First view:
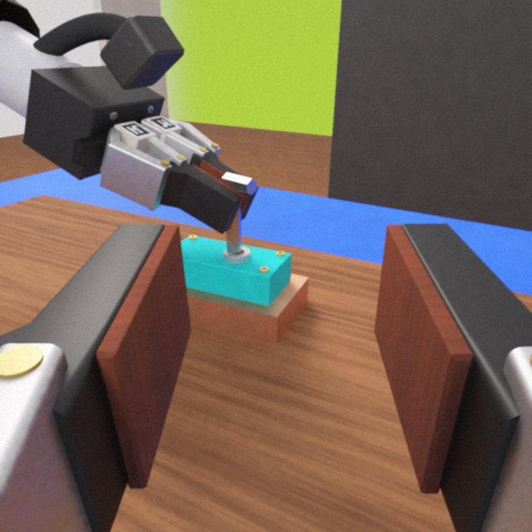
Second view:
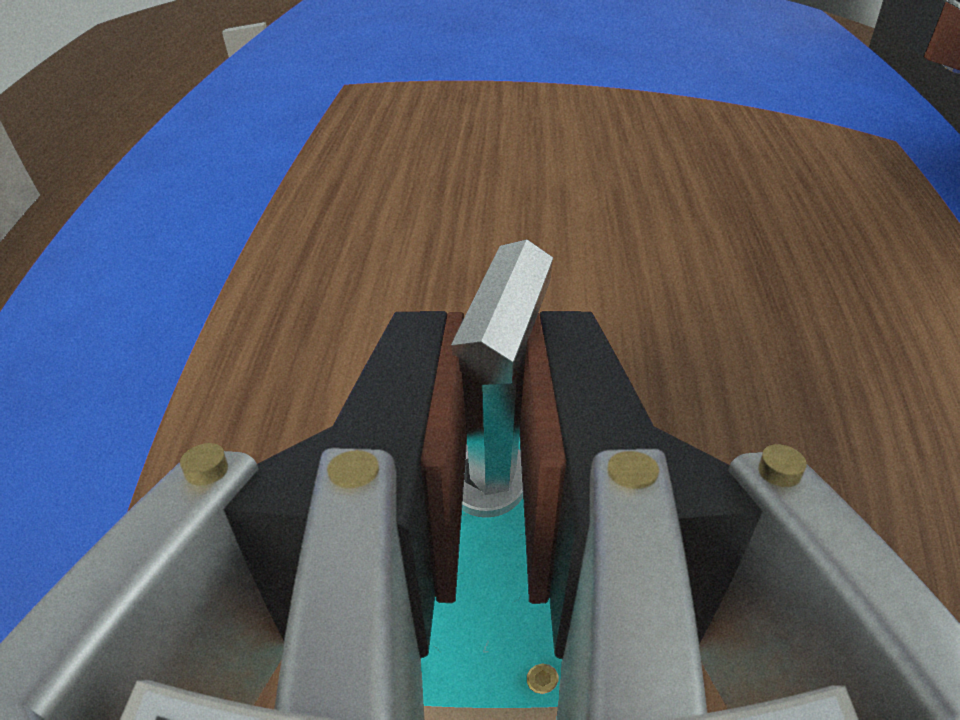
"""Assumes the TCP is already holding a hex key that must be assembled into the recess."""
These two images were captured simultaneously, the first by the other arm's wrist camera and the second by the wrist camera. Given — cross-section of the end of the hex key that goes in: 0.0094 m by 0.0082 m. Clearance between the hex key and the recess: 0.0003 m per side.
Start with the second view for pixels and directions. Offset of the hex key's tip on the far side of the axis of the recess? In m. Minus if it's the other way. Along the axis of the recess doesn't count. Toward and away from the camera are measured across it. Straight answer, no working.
-0.001
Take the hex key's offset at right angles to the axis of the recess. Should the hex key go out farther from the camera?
Yes
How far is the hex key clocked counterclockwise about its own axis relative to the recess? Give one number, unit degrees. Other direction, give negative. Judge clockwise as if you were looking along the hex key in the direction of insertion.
-18
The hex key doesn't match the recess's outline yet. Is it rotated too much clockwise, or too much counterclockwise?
It's rotated too much clockwise.
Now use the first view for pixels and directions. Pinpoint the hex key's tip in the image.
(234, 251)
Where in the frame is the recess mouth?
(237, 251)
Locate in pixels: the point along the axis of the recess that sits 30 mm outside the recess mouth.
(236, 205)
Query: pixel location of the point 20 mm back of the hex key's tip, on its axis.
(233, 220)
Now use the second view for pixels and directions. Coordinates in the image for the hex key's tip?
(493, 475)
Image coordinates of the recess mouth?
(486, 470)
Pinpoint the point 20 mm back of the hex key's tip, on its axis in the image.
(493, 426)
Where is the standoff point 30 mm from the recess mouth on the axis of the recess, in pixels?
(484, 388)
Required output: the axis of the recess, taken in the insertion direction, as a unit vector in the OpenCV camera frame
[0.03, 0.60, 0.80]
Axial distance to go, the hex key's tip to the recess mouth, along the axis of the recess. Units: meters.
0.001 m
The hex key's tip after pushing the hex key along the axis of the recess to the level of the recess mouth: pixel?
(493, 476)
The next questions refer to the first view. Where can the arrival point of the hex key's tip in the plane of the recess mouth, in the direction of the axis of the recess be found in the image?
(234, 252)
